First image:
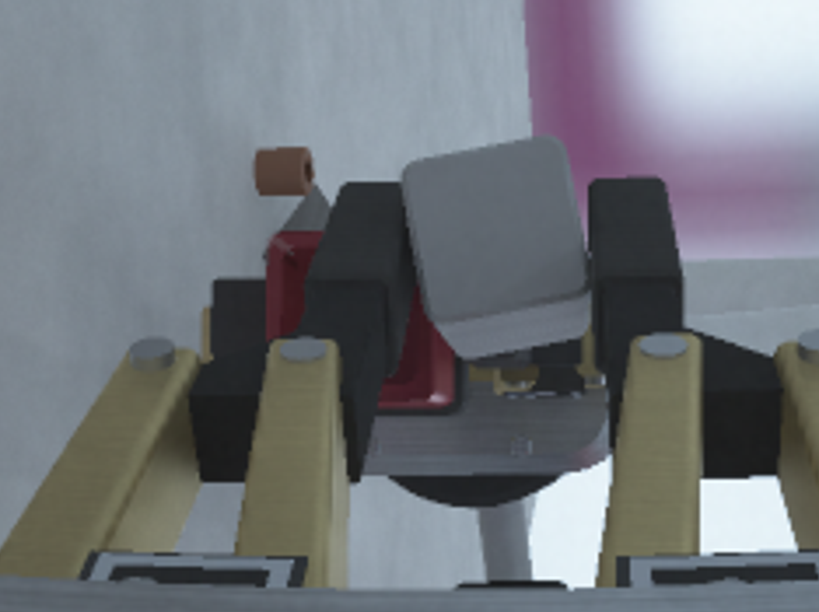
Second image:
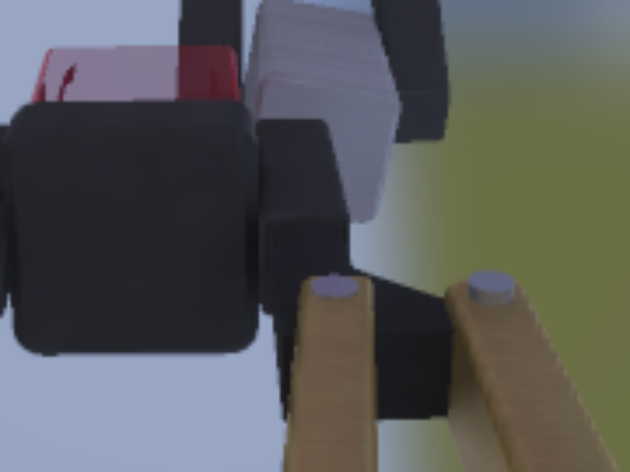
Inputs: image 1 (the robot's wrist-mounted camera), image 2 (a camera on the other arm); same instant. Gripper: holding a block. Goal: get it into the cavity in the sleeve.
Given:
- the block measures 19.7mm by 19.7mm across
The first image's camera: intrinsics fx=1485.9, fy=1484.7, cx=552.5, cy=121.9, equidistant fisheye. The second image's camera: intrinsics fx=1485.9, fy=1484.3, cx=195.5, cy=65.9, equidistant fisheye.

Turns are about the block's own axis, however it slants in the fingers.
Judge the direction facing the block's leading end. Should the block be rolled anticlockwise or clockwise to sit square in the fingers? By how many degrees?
Anticlockwise, 10.3°
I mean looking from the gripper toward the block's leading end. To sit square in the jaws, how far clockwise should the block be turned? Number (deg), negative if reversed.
10.3
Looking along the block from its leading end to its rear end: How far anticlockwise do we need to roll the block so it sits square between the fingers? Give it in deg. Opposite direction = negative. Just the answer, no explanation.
10.3
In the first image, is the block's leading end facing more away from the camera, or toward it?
Away
